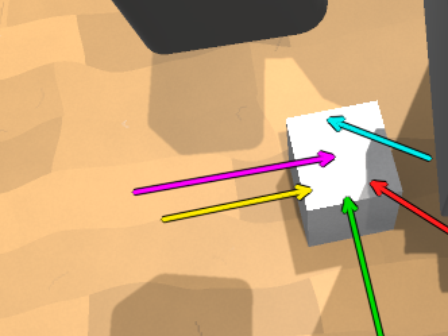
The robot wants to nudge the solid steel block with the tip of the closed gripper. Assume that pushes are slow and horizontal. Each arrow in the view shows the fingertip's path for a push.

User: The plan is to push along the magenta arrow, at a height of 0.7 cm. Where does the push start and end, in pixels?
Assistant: From (134, 192) to (331, 157)

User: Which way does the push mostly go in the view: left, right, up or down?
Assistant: right

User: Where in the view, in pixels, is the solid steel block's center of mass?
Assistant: (341, 176)

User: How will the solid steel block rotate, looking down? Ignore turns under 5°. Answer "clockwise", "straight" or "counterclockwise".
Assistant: clockwise
